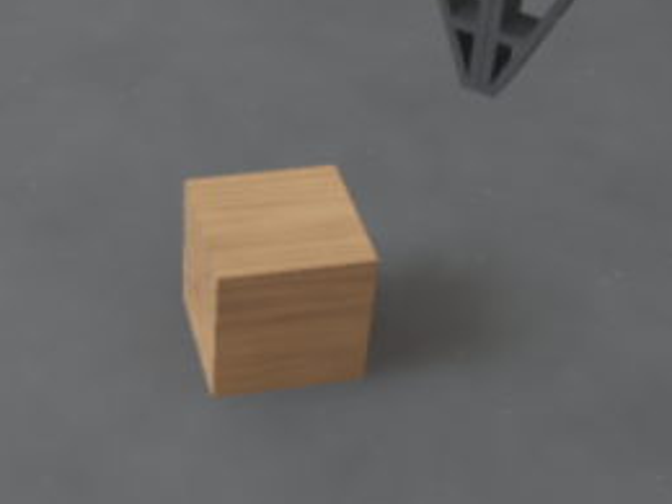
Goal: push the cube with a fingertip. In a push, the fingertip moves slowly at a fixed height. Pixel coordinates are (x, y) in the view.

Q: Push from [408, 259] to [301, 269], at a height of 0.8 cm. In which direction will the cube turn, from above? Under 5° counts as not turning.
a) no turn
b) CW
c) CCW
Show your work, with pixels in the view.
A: In the view, it goes mostly left.
The center of mass is at [274, 279]. Projected to the push's height, it's at [271, 320].
The push's line passes above the center of mass.
Pushing left, above the center of mass, turns it counterclockwise.
Answer: c
